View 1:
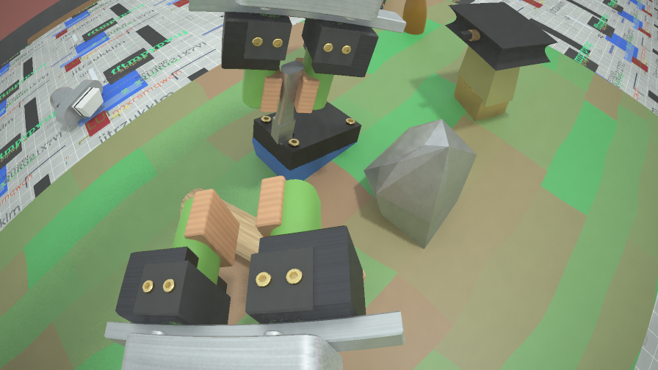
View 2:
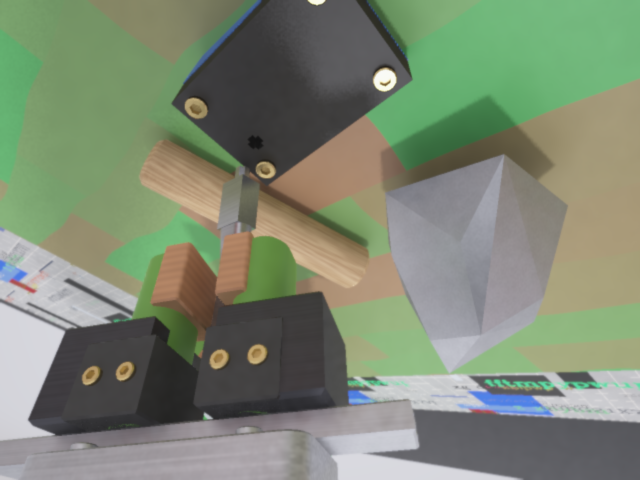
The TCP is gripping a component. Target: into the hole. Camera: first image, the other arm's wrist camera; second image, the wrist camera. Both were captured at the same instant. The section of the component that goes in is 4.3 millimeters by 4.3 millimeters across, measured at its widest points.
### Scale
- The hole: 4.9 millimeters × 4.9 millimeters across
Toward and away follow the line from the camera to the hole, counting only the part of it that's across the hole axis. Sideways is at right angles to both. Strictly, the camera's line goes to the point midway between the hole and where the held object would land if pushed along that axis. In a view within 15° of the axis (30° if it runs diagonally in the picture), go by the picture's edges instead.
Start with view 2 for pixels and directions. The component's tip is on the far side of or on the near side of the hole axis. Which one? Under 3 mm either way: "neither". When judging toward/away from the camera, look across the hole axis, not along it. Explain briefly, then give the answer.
View 2: tip at x=243, y=169, hole at x=255, y=142
View 1: tip at x=280, y=142, hole at x=290, y=134
Let g be the gap along the axis, d the offset away from view 2's camera, and s the offset to the right in view 2
s ≈ -1.4 mm
In view 2 it looks 9.5 mm out along the axis: 0.55 g + 0.83 d + 0.01 s = 9.5
In view 1 it looks -4.8 mm out along the axis: 0.82 g - 0.54 d - 0.19 s = -4.8
Solving: g = 1.0 mm, d = 10.8 mm
=> far side
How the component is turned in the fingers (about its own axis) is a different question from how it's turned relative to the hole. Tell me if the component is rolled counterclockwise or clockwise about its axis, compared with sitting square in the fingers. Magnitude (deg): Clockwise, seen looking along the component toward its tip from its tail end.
26° counterclockwise
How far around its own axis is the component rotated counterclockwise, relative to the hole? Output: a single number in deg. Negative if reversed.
-3
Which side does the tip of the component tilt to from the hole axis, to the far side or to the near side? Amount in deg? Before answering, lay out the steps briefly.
If it were straight, the component would be seen about 38° from end-on
It's seen about 56° from end-on
Its tail end leans 56 - 38 = 18° to the far side, so its tip points to the near side
=> 18° to the near side
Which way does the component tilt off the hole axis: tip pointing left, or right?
left
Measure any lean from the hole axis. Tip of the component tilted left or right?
Left
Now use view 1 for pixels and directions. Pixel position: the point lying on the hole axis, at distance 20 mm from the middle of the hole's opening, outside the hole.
x=294, y=105
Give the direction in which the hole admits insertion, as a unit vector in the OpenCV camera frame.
[-0.17, 0.72, 0.67]
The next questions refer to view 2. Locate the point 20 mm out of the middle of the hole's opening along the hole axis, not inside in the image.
x=244, y=181
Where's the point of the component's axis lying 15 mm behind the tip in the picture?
x=238, y=209
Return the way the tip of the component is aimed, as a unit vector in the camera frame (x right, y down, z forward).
[0.01, -0.91, 0.42]
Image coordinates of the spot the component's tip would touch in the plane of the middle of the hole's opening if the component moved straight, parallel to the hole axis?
x=243, y=167
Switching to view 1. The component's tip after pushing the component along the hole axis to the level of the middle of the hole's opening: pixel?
x=280, y=143
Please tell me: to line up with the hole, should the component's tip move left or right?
right
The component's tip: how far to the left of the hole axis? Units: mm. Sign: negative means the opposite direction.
5.1
